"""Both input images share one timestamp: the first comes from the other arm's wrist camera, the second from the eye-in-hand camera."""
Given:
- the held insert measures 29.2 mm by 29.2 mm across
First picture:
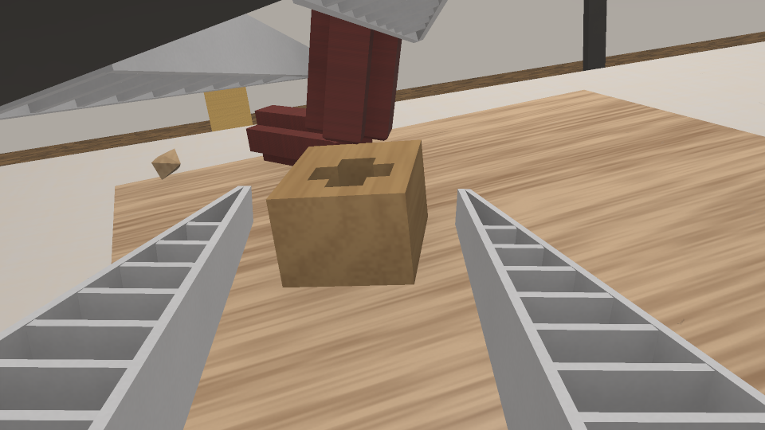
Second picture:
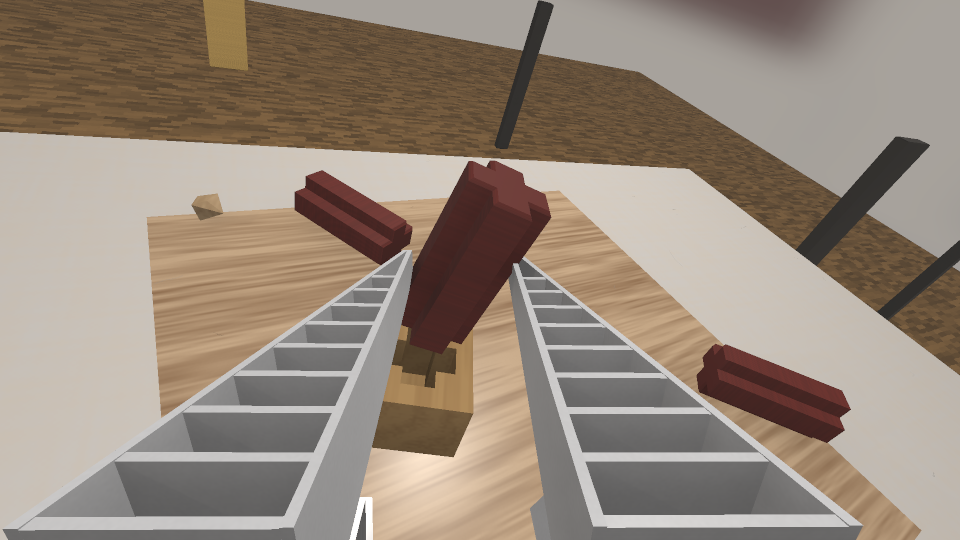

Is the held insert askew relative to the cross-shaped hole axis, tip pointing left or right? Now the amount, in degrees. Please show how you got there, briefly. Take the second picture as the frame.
Tip at x=427, y=323
50 mm back along its center line: x=484, y=230
If it were straight, that would be at x=455, y=222
The difference has a component of 30.4 px right
At about 2.97 px/mm, that's 30.4 / 2.97 = 10.2 mm
Its top leans asin(10.2 / 50) = 12° that way, so its tip points left
=> 12° left
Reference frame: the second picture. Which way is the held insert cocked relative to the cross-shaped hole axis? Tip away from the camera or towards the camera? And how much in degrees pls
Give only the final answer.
2° towards
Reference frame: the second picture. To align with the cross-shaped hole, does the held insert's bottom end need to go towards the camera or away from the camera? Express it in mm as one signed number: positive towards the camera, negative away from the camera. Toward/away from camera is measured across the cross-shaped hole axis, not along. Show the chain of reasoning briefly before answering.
The second picture: tip at x=427, y=323, cross-shaped hole at x=420, y=355
The first picture: tip at x=349, y=131, cross-shaped hole at x=351, y=171
Let g be the gap along the axis, d the offset away from the second picture's camera, and s the offset to the right in the second picture
s ≈ -1.0 mm
In the second picture it looks 13.0 mm out along the axis: 0.64 g + 0.77 d = 13.0
In the first picture it looks 14.4 mm out along the axis: 0.95 g + 0.3 d - 0.11 s = 14.4
Solving: g = 13.2 mm, d = 5.9 mm
=> 5.9
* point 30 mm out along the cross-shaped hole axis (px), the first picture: x=340, y=88
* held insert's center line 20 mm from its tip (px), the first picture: x=353, y=75
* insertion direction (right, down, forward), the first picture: [0.11, 0.92, 0.39]
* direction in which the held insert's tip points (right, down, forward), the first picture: [-0.10, 0.91, 0.41]
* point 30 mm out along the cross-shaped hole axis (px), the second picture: x=435, y=304
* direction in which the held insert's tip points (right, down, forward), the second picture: [-0.45, 0.70, 0.56]
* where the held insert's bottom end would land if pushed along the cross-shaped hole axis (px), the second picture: x=421, y=344
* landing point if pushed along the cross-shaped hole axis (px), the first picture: x=353, y=166
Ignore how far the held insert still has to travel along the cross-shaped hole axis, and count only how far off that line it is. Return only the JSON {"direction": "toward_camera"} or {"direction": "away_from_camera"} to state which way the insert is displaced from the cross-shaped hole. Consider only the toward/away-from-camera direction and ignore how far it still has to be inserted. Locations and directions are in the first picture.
{"direction": "away_from_camera"}
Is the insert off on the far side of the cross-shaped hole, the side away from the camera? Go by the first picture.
Yes
